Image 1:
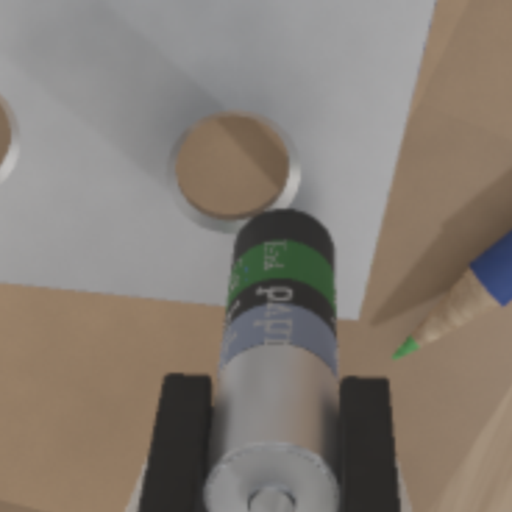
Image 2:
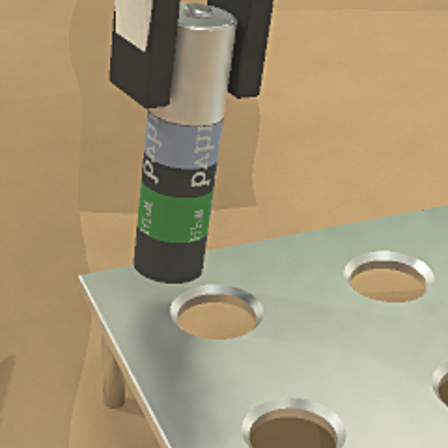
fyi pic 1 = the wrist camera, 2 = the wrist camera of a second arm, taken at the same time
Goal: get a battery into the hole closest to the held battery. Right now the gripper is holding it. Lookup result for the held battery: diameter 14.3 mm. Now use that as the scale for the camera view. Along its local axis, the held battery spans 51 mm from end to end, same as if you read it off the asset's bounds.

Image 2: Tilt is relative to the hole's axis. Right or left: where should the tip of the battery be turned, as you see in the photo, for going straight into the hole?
right
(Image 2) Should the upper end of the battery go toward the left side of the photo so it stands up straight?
Yes
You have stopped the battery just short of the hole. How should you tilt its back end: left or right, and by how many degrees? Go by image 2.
Left, 5°
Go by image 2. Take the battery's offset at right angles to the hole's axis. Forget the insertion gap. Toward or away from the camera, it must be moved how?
Toward the camera
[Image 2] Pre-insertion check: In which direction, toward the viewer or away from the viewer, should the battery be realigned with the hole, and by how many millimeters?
Toward the viewer, 4 mm
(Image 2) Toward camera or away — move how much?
4 mm toward the camera.
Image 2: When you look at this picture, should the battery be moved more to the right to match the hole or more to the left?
right
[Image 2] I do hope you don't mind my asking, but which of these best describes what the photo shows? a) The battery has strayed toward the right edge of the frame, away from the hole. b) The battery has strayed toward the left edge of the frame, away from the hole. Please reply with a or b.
b
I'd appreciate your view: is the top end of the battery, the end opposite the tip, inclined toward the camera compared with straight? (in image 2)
No
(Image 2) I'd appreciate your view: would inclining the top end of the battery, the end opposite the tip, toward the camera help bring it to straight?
Yes
